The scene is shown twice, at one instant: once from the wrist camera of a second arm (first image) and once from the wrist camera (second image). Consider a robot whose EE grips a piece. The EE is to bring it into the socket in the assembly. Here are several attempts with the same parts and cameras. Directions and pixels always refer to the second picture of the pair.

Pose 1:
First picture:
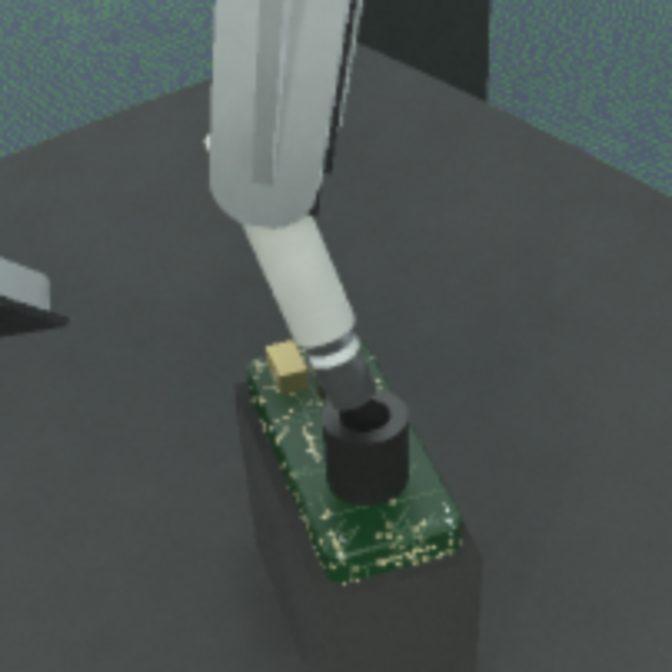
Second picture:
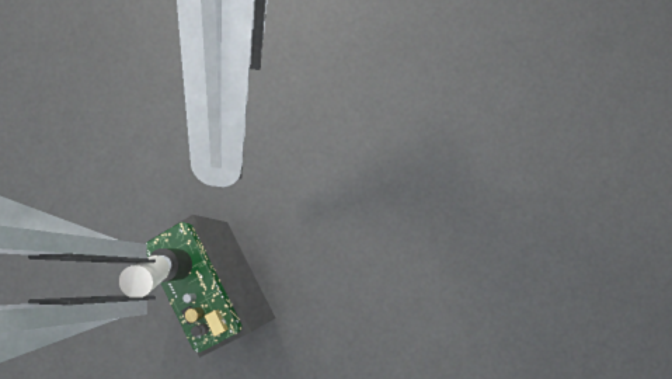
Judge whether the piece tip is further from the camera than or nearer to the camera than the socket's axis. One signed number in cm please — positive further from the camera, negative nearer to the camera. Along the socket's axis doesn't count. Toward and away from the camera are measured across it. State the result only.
-0.18

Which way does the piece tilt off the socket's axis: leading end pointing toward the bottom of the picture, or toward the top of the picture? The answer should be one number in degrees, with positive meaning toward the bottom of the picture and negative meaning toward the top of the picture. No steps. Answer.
-6

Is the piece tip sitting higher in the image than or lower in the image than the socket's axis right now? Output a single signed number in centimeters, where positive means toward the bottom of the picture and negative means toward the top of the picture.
0.00

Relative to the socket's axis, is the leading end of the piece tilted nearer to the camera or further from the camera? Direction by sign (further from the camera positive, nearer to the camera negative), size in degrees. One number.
19

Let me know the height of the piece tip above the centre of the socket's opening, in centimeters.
0.42

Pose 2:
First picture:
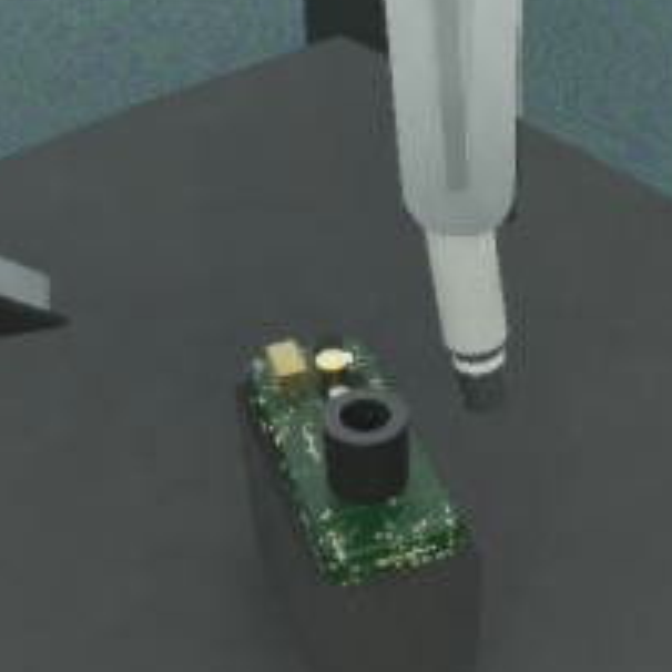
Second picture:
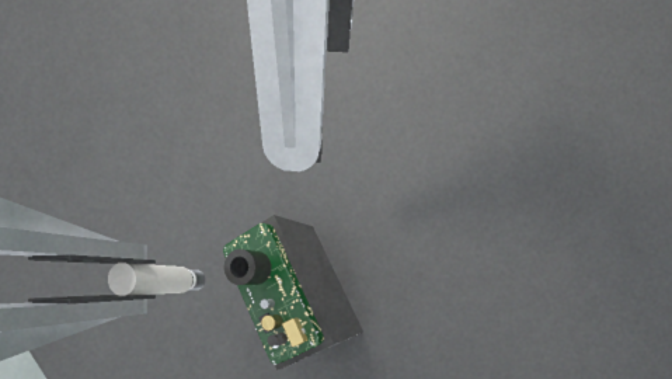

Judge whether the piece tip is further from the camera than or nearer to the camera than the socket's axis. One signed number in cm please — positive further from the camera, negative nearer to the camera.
2.05

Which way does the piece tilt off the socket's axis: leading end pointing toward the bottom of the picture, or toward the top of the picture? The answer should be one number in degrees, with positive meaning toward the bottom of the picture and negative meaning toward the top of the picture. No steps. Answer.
1

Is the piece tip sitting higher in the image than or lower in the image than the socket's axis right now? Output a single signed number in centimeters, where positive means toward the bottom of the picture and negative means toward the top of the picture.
0.59

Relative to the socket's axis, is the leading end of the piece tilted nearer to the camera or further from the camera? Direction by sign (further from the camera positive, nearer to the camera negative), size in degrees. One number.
9

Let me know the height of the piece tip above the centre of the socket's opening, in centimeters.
0.12

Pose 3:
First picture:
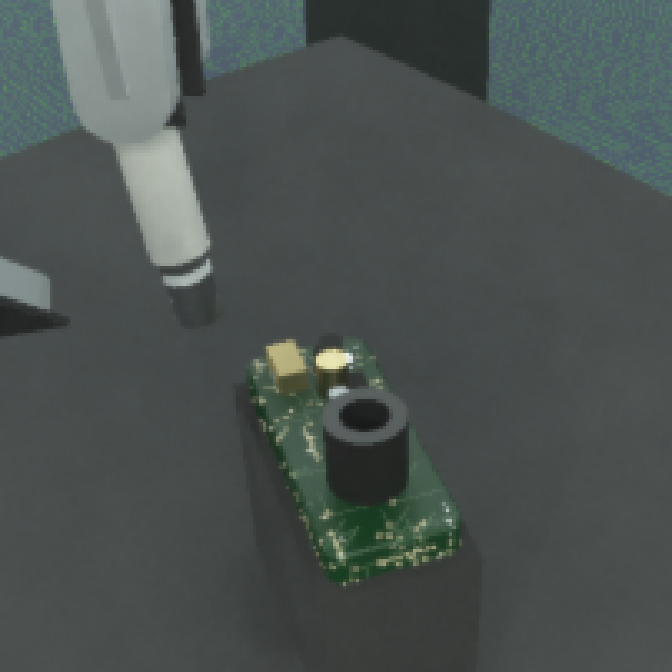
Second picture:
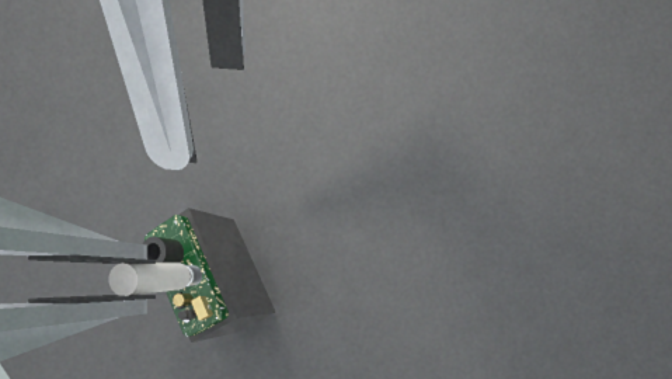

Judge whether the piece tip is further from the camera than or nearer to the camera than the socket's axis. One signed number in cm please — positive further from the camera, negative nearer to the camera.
-3.19

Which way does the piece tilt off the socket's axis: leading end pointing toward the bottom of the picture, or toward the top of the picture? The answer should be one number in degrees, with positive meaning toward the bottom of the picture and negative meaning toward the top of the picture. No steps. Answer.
-2

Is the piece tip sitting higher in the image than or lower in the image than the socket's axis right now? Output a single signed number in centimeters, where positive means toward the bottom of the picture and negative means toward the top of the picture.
0.97

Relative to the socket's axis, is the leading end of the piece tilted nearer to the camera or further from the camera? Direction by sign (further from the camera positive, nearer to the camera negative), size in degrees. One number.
9

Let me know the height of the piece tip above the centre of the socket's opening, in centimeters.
1.14

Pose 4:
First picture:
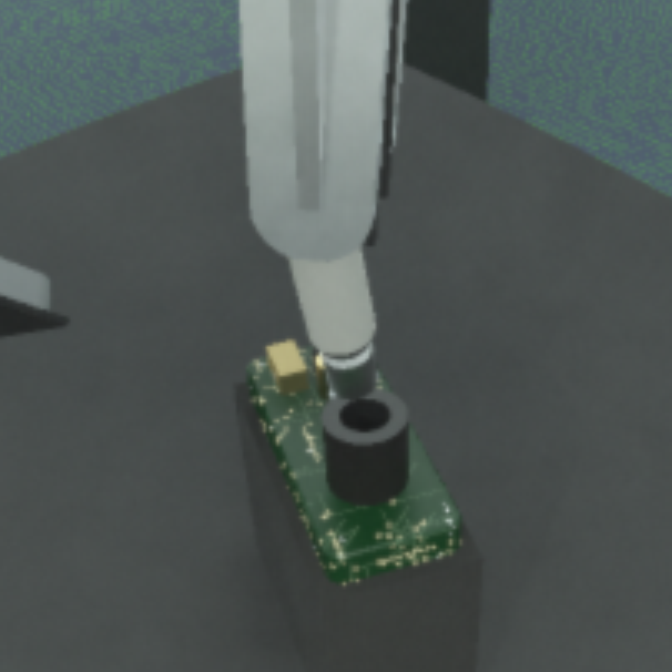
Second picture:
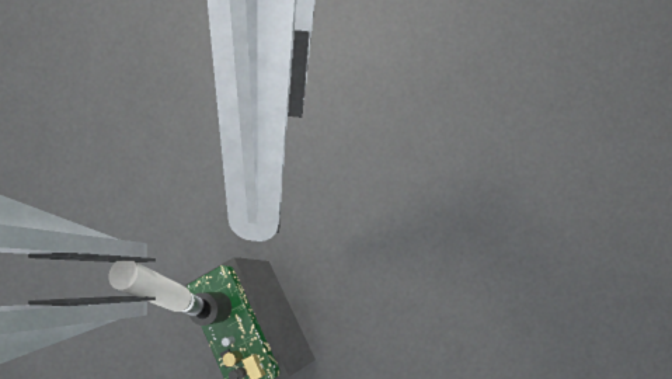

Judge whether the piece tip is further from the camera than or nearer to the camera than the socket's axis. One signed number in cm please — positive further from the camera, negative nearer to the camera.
-0.15

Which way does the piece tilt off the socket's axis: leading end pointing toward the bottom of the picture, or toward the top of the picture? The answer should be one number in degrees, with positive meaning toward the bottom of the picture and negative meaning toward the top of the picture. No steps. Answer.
14

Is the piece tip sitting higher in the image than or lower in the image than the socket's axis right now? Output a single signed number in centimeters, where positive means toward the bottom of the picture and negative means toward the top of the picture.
-0.19

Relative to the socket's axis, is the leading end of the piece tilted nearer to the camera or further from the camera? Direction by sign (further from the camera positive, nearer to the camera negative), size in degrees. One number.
5

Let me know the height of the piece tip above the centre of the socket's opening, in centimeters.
0.94
